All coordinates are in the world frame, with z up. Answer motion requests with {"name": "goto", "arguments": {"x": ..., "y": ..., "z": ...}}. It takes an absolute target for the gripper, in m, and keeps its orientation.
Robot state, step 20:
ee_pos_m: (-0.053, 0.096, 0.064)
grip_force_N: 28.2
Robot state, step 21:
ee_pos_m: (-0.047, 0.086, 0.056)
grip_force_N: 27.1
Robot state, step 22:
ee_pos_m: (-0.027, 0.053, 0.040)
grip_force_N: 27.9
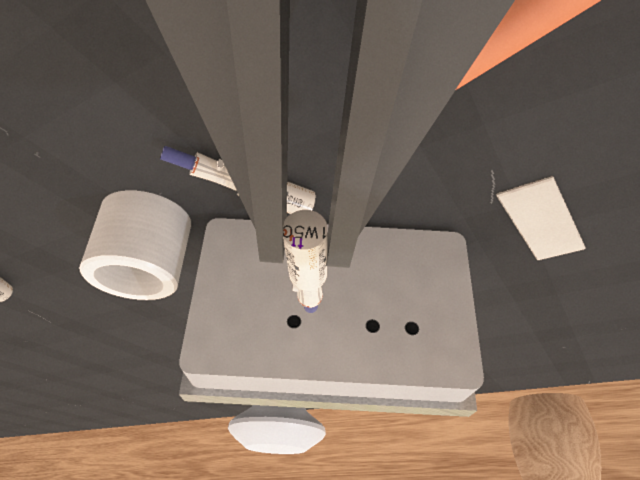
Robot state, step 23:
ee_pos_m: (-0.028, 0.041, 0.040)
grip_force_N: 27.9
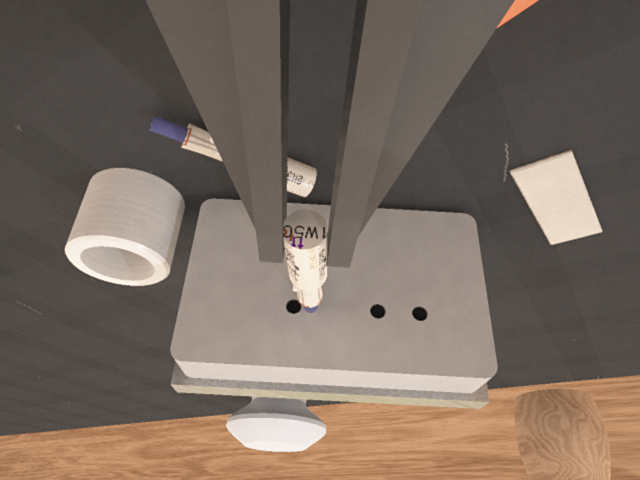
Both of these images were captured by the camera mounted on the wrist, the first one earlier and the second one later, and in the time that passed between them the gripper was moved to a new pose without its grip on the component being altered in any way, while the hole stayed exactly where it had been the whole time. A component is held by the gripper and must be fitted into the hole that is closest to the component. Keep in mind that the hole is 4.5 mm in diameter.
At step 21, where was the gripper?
(-0.047, 0.086, 0.056)
